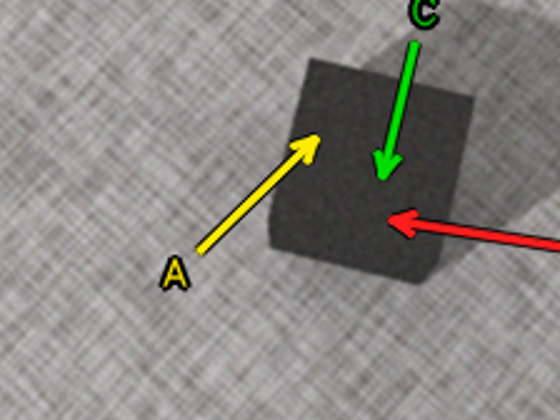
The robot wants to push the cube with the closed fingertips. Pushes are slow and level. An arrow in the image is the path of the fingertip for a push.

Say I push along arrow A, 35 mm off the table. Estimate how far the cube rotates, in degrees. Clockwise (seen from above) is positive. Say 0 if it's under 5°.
23
